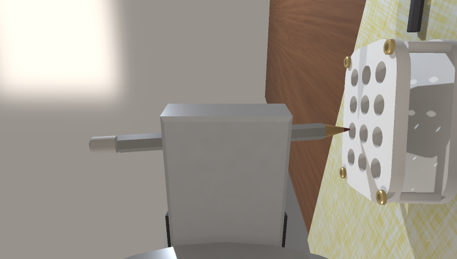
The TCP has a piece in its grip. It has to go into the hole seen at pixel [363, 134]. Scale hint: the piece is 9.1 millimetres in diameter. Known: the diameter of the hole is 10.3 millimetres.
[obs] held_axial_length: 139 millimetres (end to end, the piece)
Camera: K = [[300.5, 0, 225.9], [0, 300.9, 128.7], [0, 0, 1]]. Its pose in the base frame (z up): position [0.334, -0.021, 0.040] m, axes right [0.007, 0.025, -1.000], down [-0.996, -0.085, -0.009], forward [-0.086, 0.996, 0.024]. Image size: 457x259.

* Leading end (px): (349, 129)
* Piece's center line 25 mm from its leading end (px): (306, 132)
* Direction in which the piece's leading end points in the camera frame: [0.99, -0.06, 0.09]
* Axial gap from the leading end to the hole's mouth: 4.4 mm
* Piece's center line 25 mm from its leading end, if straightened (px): (304, 128)
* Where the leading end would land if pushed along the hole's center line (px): (357, 129)

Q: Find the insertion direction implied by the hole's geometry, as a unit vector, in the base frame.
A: [0.00, 0.00, -1.00]

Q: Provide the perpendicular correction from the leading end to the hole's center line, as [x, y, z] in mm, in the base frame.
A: [-1.8, -7.8, 0.0]

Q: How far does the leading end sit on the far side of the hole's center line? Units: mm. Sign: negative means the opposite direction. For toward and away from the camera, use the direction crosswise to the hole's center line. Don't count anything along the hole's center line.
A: 7.6

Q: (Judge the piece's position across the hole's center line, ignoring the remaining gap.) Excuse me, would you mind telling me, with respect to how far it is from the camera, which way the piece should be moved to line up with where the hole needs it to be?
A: Nearer the camera

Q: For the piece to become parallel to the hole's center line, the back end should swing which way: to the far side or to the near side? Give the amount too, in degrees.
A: 7 degrees to the far side

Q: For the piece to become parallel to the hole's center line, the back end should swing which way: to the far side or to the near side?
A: Far side

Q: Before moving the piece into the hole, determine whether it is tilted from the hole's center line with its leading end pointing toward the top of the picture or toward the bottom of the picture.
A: Up

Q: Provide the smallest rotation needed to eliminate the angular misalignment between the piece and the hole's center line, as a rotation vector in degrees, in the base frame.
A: [-7, 3, 0]

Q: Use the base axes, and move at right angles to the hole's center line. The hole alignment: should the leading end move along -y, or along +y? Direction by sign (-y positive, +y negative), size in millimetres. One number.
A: 7.8
